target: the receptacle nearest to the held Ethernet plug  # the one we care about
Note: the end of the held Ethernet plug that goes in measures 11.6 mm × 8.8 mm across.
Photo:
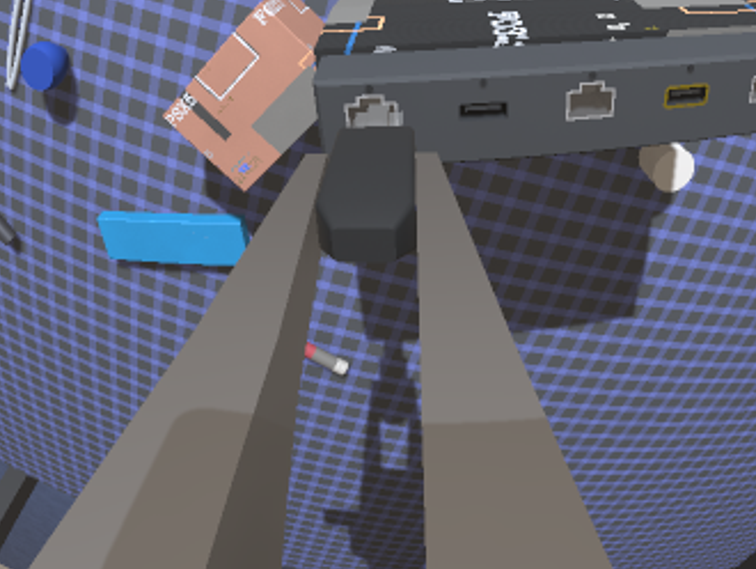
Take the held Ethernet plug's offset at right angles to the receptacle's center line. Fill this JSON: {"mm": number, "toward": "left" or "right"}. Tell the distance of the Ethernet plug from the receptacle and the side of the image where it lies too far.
{"mm": 2.3, "toward": "right"}
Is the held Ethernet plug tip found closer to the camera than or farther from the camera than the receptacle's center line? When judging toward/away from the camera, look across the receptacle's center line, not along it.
Closer
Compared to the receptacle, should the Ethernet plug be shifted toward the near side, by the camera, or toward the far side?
Toward the far side, 2.6 mm.
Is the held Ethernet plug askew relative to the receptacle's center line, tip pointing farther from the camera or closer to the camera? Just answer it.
Farther
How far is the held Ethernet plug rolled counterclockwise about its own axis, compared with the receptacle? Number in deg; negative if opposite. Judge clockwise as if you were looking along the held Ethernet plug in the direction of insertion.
-2
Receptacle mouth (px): (371, 117)
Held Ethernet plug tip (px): (380, 124)
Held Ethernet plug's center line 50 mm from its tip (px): (365, 233)
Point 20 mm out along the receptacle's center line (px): (367, 157)
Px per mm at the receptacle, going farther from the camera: 3.3
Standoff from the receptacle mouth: 7.9 mm
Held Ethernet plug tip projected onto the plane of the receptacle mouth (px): (381, 110)
